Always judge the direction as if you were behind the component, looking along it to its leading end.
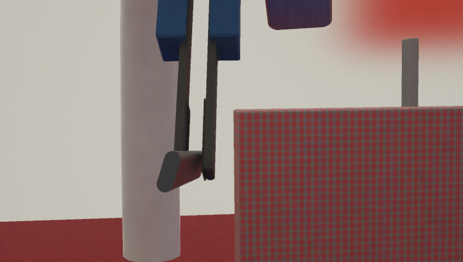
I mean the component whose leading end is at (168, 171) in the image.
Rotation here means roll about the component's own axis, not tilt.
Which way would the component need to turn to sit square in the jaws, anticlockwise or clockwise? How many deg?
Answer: 17° clockwise
